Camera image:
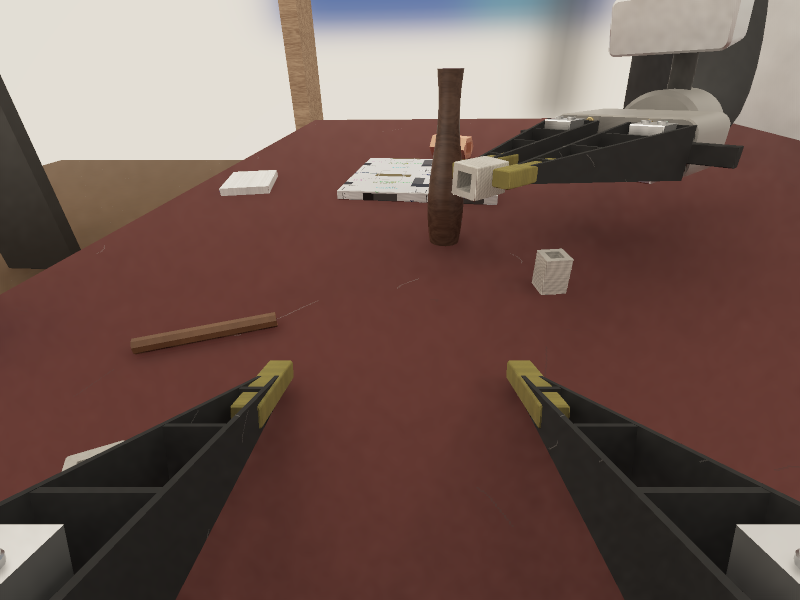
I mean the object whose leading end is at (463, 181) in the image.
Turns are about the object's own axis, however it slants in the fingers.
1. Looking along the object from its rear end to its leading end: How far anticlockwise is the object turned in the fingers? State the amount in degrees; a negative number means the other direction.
+4.4
